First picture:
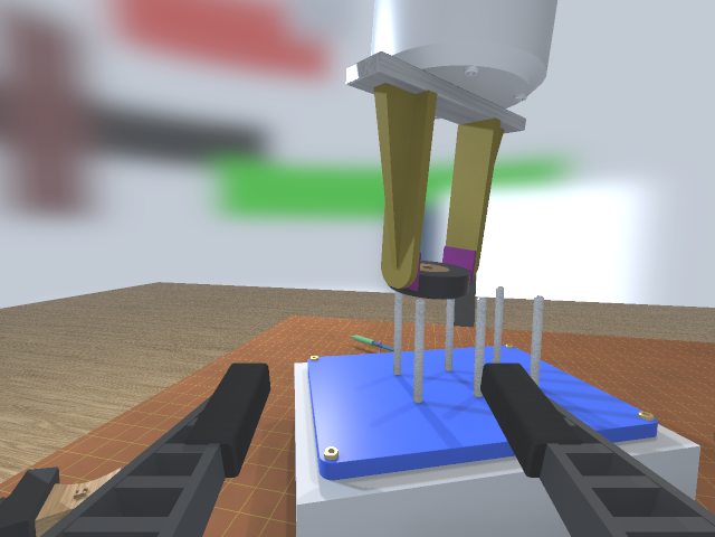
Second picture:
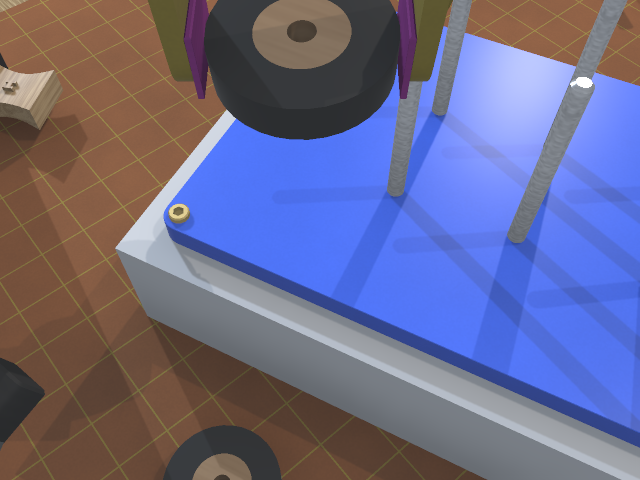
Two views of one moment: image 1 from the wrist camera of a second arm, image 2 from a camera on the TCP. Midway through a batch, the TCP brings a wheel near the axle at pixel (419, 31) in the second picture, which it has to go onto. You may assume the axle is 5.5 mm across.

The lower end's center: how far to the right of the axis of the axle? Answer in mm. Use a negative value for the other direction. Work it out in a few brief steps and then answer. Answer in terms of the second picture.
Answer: Lower end at x=304, y=67, axle at x=419, y=31
Gap along the axis ≈ 13.0 mm
Pushed straight on, it lands at x=305, y=113
Its miss has a component of 107.8 px to the left
Scale that way ≈ 4.35 px/mm
Offset = 107.8 / 4.35 = 24.8 mm
So: -24.8

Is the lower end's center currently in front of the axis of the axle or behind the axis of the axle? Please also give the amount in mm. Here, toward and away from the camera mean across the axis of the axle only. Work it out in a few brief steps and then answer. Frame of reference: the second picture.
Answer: The second picture: lower end at x=304, y=67, axle at x=419, y=31
The first picture: lower end at x=426, y=288, axle at x=420, y=299
Let g be the gap along the axis, d the offset away from the second picture's camera, and s the offset to the right in the second picture
s ≈ -24.8 mm
In the second picture it looks -9.5 mm out along the axis: 0.79 g + 0.61 d + 0.06 s = -9.5
In the first picture it looks 2.7 mm across the axis (right is positive): -0.69 d + 0.72 s = 2.7
Solving: g = 12.9 mm, d = -29.8 mm
So: In front, 29.8 mm

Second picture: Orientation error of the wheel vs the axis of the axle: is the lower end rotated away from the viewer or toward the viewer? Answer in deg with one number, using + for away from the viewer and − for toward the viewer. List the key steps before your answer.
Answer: If it were straight, the wheel would be seen about 49° from end-on
It's seen about 42° from end-on
Its upper end leans 49 - 42 = 7° toward the viewer, so its lower end points away from the viewer
So: +7
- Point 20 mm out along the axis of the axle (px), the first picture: x=421, y=265
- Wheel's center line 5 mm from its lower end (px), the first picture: x=427, y=277
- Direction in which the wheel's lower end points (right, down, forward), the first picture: [-0.06, 0.98, 0.19]
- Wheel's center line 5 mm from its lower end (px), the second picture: x=303, y=49
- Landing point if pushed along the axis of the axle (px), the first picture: x=425, y=315

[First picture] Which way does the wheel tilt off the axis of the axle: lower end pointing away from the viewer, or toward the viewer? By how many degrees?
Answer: Away, 5°

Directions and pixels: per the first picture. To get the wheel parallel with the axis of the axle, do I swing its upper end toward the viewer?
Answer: No

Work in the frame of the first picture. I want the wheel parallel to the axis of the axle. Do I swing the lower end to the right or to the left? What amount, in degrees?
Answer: Right, 4°

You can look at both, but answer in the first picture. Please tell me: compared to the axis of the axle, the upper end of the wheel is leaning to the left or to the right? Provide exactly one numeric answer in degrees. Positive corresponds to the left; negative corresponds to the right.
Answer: -4
